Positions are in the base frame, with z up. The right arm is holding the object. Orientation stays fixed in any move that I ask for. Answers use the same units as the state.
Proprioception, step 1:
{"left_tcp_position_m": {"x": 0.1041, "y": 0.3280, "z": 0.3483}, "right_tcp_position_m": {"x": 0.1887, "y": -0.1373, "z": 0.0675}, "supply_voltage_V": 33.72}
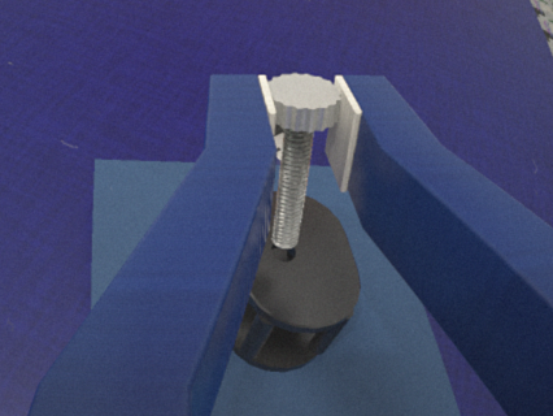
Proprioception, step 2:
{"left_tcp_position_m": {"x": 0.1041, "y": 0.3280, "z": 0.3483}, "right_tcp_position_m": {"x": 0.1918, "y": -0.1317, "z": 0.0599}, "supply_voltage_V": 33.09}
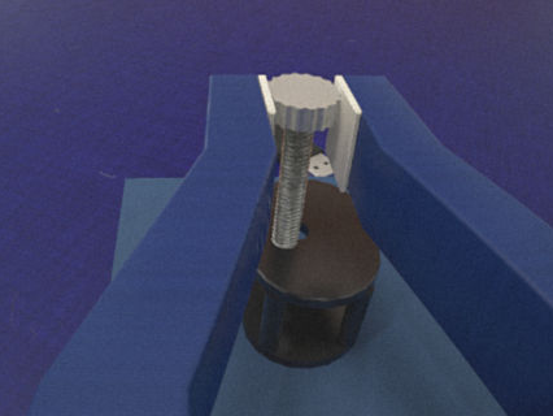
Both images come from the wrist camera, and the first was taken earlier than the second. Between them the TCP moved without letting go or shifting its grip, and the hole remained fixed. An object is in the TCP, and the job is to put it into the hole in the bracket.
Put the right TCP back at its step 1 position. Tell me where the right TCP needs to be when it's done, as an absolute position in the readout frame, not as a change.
{"x": 0.1887, "y": -0.1373, "z": 0.0675}
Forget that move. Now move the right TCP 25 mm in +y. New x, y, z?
{"x": 0.1918, "y": -0.1067, "z": 0.0599}
